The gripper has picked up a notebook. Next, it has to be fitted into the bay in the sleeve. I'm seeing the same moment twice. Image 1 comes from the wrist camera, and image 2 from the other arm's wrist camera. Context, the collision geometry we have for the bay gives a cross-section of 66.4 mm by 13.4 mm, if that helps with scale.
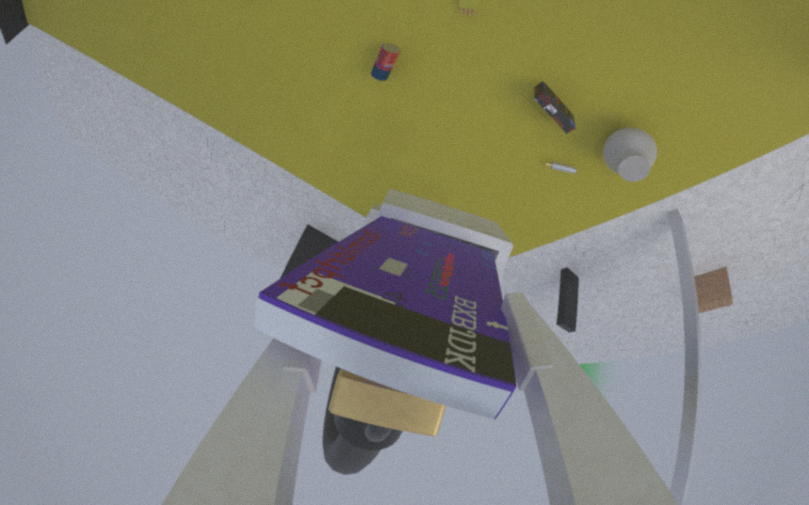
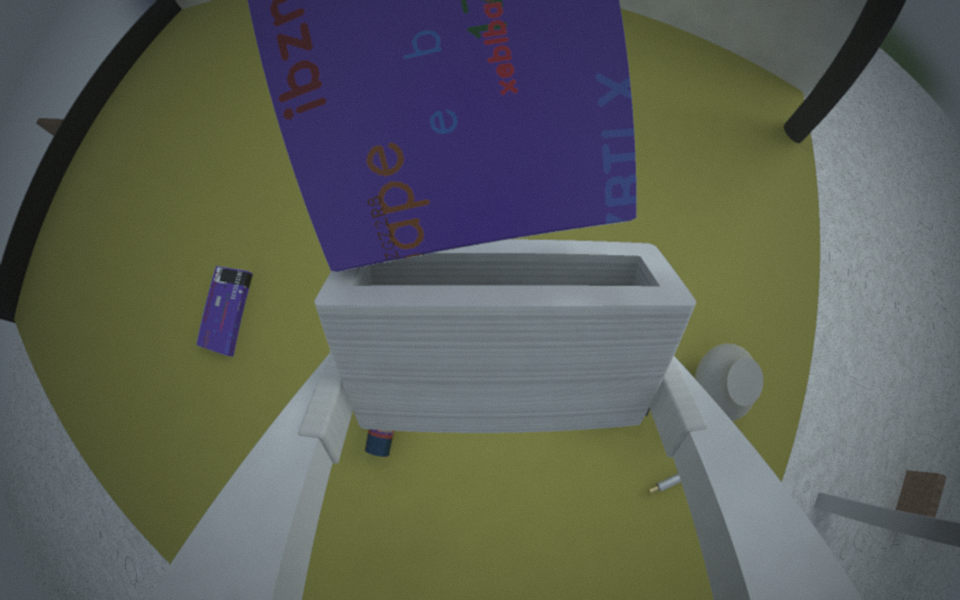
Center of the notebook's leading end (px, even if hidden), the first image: (434, 243)
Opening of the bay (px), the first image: (443, 244)
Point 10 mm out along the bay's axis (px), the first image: (444, 251)
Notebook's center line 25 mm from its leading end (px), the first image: (427, 256)
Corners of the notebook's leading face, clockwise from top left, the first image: (382, 217), (491, 253), (485, 269), (378, 233)
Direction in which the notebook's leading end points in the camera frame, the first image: [0.21, -0.28, 0.94]
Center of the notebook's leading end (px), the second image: (480, 234)
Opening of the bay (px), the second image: (509, 268)
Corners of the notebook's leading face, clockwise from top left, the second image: (348, 252), (617, 205), (632, 220), (335, 272)
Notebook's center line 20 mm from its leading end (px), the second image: (461, 142)
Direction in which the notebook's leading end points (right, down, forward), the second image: [0.18, 0.82, 0.54]
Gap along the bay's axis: 7.1 mm
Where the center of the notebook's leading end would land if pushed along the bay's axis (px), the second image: (480, 263)
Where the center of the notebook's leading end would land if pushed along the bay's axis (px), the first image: (433, 238)

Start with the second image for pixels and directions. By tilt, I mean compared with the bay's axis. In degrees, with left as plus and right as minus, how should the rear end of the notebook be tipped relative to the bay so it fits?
-11°

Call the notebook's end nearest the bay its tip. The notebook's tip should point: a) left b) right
a

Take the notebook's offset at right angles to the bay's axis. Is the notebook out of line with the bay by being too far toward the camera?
No

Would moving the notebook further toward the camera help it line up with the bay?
Yes

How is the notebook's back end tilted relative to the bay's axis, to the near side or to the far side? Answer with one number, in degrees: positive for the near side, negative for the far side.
-3

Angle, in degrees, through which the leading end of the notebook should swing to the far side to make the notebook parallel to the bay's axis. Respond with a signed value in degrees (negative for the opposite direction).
3

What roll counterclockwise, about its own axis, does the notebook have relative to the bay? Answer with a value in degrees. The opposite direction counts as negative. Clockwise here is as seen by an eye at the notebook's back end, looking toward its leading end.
2

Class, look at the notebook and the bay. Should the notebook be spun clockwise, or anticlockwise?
clockwise

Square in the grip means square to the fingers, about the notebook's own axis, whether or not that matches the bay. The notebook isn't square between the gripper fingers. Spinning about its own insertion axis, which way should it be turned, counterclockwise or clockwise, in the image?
counterclockwise

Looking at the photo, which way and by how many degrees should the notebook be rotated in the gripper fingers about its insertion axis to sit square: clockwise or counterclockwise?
counterclockwise, 15°

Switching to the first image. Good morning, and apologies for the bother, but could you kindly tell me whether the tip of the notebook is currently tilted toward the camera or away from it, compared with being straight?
Away

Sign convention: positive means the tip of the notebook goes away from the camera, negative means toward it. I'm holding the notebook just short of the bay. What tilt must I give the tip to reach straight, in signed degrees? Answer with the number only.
-7

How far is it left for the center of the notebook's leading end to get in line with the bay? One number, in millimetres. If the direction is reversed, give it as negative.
-4.8

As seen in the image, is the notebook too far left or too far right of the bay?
Too far left
